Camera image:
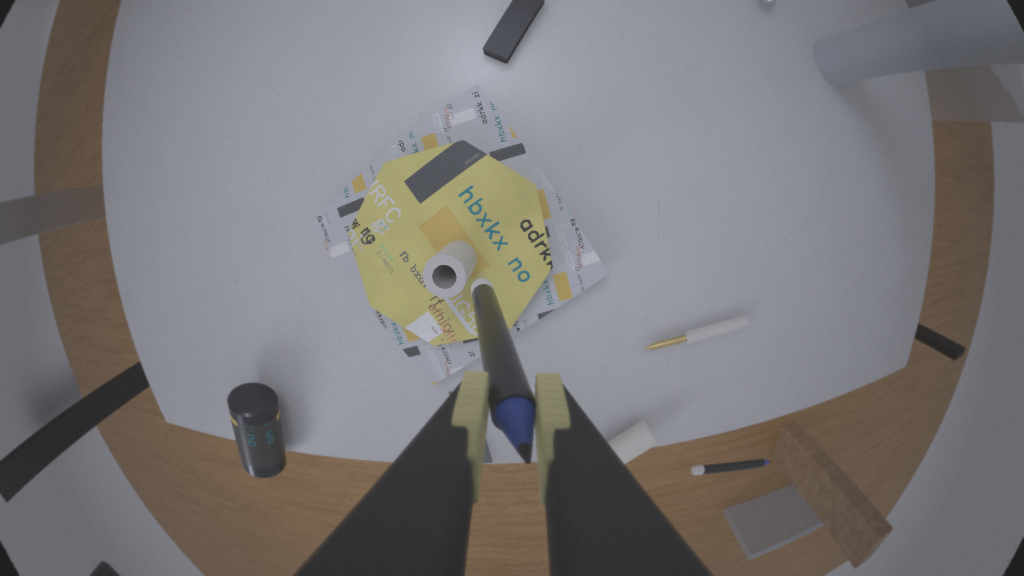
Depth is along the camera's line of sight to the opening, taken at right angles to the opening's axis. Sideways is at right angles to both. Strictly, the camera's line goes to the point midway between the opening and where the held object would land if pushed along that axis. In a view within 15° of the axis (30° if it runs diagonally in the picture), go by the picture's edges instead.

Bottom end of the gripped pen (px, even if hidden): (481, 288)
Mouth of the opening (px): (444, 276)
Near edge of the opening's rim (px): (449, 266)
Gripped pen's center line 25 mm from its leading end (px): (486, 305)
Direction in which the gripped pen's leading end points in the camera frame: [-0.15, -0.26, 0.95]
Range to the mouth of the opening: 17.4 cm
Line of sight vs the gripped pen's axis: 16°
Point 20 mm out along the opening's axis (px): (435, 288)
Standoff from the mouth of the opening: 7.1 mm
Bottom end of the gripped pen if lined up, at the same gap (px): (441, 280)
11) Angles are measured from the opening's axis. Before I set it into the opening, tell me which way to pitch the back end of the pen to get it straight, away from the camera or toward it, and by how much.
Away from the camera by 5°
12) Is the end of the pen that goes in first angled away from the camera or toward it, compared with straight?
away
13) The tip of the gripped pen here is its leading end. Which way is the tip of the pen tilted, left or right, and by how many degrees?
Left, 8 degrees
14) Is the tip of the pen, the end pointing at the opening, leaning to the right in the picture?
No
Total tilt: 9°
